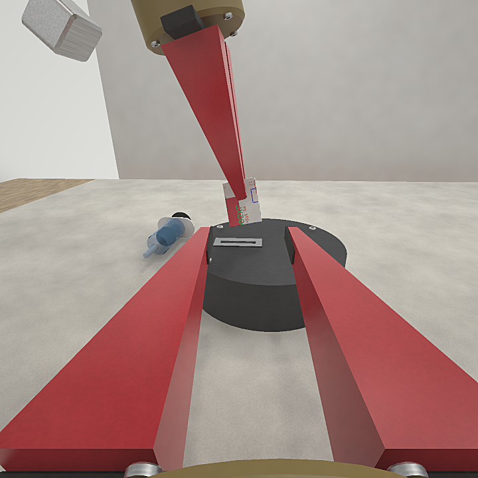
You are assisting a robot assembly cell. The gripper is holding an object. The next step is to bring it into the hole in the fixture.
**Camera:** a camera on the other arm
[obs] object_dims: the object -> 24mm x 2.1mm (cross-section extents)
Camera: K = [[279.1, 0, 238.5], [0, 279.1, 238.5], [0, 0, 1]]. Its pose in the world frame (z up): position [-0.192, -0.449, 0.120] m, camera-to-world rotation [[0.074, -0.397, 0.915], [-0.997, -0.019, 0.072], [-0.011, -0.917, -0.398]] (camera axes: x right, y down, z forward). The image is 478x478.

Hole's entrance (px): (238, 241)
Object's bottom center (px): (245, 224)
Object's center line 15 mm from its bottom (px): (242, 203)
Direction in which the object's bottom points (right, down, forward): [0.17, 0.98, 0.04]
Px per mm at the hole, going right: 1.3
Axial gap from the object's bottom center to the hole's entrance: 14.4 mm
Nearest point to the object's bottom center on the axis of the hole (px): (237, 223)
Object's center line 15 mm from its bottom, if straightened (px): (245, 204)
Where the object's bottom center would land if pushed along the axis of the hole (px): (245, 242)
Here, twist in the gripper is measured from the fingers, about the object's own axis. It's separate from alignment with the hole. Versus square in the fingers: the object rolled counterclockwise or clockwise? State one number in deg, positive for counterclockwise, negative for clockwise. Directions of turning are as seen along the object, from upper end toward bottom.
-6
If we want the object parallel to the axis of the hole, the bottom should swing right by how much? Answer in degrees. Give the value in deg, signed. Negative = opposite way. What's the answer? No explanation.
-9
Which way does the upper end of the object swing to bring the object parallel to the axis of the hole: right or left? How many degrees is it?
Right, 9°
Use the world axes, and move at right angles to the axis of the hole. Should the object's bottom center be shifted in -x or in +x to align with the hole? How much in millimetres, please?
+x, 0.5 mm
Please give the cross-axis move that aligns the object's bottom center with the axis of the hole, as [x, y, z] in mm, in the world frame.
[0.5, 5.9, 0.0]
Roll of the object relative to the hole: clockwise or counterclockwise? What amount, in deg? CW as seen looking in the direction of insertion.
Clockwise, 8°
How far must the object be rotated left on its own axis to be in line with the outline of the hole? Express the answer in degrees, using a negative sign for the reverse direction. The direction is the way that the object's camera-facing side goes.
-8
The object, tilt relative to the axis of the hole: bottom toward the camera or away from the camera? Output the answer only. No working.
Toward
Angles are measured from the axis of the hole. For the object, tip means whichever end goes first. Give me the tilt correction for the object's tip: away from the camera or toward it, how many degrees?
Away from the camera, 21°
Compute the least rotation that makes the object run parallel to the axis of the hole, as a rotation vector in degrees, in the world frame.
[11, -20, 0]
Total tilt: 23°
